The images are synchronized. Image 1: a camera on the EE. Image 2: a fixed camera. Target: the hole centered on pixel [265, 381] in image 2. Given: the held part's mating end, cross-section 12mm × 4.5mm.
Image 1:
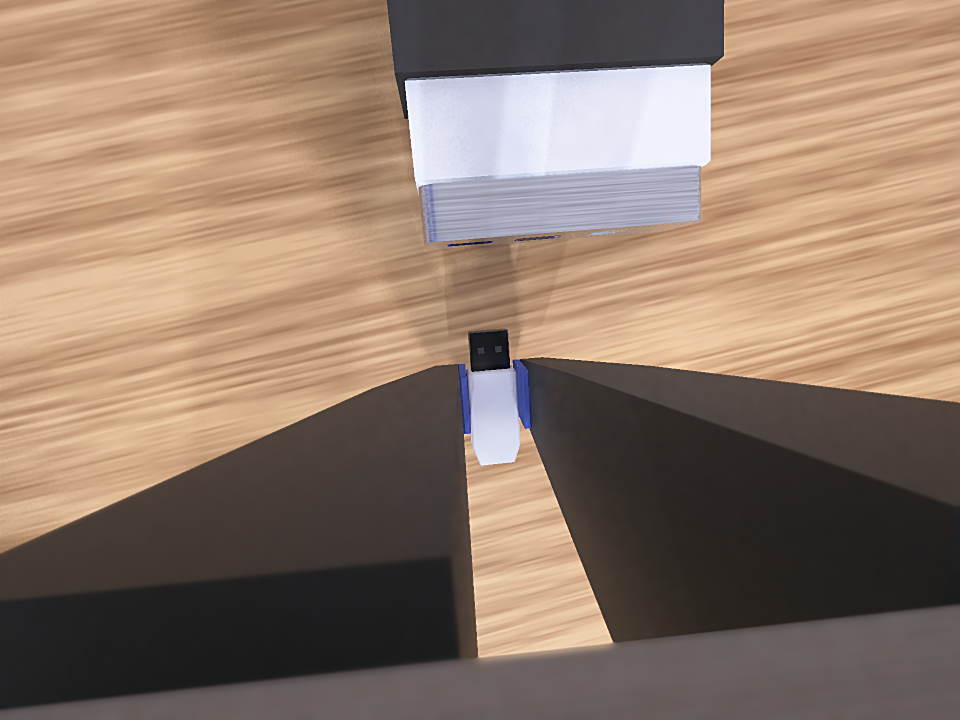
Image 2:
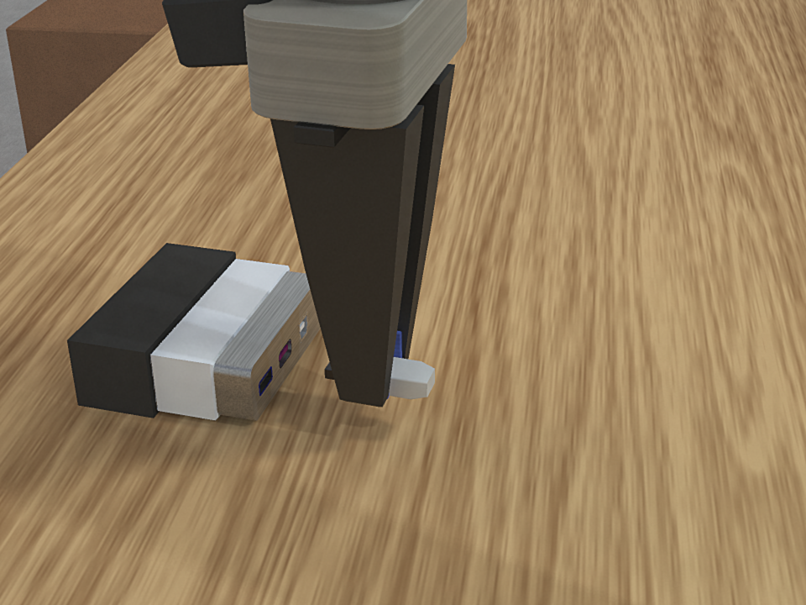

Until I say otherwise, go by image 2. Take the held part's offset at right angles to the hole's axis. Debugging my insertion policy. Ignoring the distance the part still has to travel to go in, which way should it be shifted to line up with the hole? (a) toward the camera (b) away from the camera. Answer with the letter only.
b
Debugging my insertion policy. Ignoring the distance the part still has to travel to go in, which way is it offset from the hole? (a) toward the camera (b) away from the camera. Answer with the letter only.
a
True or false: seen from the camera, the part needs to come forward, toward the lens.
False
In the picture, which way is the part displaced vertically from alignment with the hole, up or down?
Up
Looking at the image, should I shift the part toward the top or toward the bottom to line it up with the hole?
Shift it toward the bottom of the image.
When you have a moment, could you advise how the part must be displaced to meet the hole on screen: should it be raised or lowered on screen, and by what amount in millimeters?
Lowered, 10 mm
